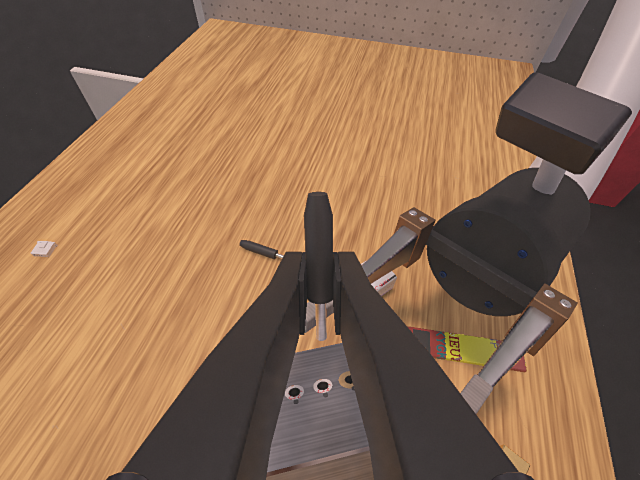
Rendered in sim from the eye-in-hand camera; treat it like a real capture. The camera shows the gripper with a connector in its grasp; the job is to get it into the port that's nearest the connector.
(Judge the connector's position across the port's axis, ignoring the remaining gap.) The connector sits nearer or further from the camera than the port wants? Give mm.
Further, 2 mm.
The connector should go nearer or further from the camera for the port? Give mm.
Nearer, 2 mm.
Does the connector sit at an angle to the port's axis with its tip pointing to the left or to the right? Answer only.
Left
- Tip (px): [321, 338]
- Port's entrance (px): [322, 385]
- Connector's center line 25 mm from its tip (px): [320, 280]
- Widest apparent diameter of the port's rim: 12 px
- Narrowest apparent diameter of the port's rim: 9 px
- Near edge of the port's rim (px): [323, 390]
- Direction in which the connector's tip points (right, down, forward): [0.02, 0.94, 0.35]
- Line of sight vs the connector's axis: 54°
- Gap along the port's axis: 2.1 cm
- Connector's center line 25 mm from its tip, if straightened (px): [314, 280]
